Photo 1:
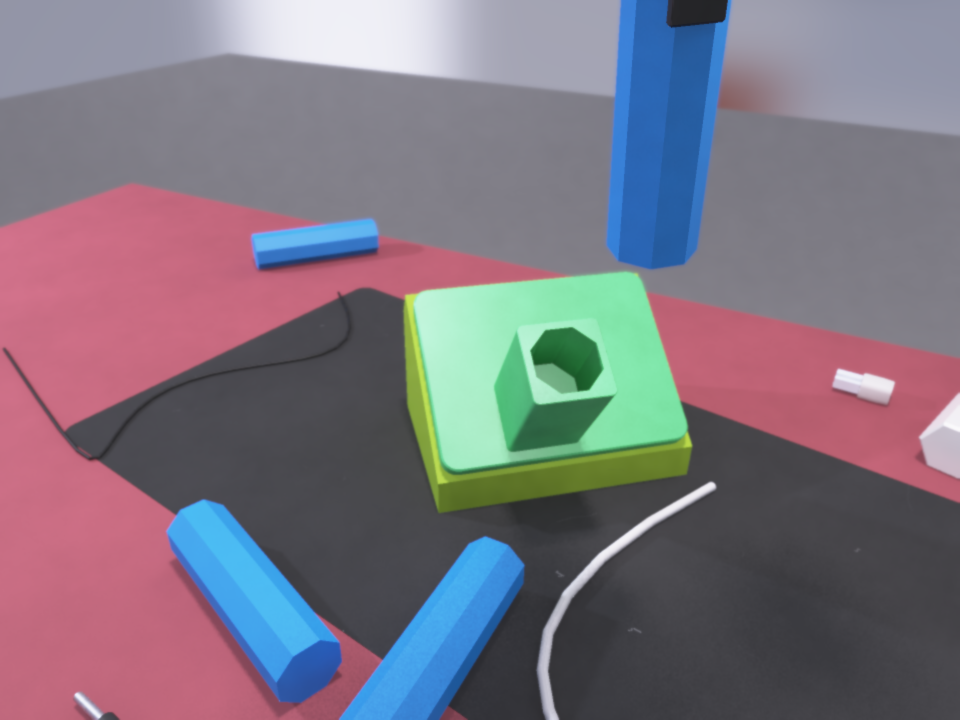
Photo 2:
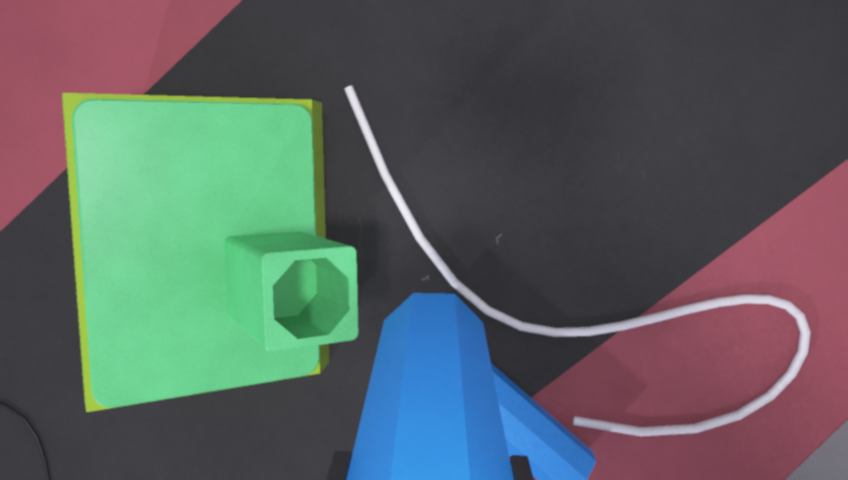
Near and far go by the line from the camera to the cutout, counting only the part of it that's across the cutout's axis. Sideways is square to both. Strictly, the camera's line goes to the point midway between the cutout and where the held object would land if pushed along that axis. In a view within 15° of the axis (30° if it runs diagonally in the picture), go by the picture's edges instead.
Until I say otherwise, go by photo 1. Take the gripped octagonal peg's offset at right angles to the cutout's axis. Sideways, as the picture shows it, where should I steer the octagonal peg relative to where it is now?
Further left
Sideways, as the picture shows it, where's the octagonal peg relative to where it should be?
Too far right
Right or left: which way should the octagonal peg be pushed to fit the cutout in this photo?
It should be pushed to the left.
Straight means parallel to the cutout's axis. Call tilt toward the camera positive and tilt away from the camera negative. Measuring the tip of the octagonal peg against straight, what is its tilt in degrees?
+20°
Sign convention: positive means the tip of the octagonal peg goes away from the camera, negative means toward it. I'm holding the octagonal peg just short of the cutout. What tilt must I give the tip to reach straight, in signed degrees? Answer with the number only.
20
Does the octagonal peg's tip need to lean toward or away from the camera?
It needs to lean away from the camera.
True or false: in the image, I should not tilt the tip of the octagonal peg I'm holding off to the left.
False
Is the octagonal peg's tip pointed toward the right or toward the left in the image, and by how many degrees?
Toward the right, 23°
